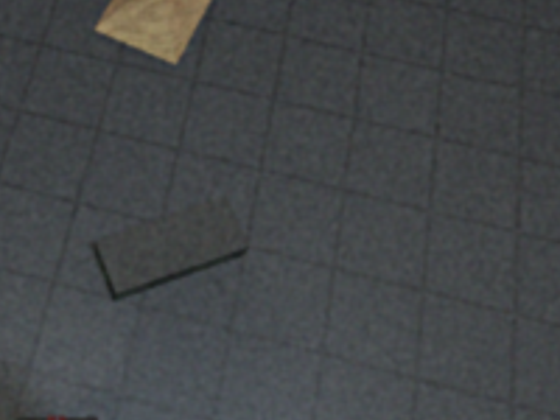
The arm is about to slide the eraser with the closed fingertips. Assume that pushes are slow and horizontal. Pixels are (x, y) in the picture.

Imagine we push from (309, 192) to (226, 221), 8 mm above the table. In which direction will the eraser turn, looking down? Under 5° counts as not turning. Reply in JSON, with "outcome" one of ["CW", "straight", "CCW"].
{"outcome": "straight"}
